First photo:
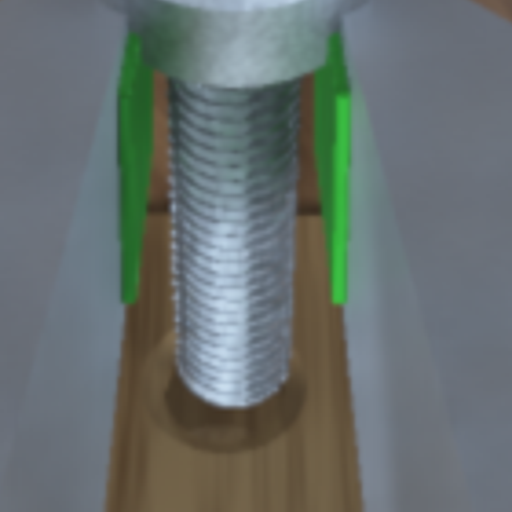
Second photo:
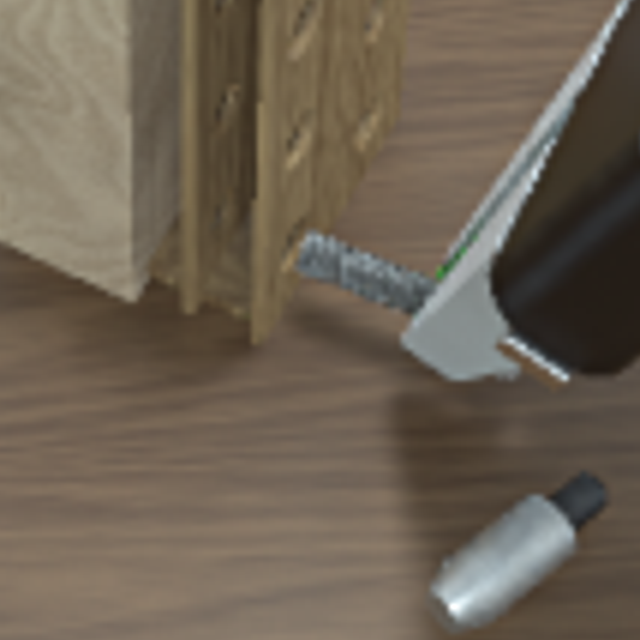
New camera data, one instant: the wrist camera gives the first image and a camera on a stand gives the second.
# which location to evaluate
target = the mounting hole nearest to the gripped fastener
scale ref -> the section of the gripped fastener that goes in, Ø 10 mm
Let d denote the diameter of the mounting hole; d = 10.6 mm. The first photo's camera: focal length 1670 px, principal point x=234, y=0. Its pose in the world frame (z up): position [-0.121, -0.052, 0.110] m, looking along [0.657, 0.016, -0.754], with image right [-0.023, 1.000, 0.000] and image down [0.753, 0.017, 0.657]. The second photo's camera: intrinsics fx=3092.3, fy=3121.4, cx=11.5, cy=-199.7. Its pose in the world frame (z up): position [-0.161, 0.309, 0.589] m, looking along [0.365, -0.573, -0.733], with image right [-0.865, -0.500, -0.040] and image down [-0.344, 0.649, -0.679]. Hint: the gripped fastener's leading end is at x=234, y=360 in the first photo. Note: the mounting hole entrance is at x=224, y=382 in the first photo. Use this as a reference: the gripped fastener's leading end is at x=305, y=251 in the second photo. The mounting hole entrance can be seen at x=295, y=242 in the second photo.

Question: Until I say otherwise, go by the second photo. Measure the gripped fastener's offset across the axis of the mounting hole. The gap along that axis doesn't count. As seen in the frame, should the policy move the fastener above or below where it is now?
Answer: Above
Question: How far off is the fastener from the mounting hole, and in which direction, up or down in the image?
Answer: 0.8 mm down
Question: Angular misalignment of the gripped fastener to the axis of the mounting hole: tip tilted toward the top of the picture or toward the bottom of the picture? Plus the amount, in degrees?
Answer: down, 2 degrees
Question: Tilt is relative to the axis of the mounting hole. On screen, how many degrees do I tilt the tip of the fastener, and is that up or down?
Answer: 2°, up
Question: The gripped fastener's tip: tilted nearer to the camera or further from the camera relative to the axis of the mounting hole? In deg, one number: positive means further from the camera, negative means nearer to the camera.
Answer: +1
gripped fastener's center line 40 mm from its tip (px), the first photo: x=234, y=31
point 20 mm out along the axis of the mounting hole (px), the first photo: x=228, y=231
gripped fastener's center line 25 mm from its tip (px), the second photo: x=410, y=292
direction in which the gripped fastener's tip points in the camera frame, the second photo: [-0.87, -0.30, 0.38]
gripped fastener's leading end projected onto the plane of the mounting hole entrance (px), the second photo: x=294, y=246
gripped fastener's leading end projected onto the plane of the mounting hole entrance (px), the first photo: x=233, y=379
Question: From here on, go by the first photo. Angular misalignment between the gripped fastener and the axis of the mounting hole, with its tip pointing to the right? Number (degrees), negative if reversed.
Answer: +1
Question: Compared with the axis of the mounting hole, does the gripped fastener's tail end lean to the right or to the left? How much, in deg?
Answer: left, 1 degree
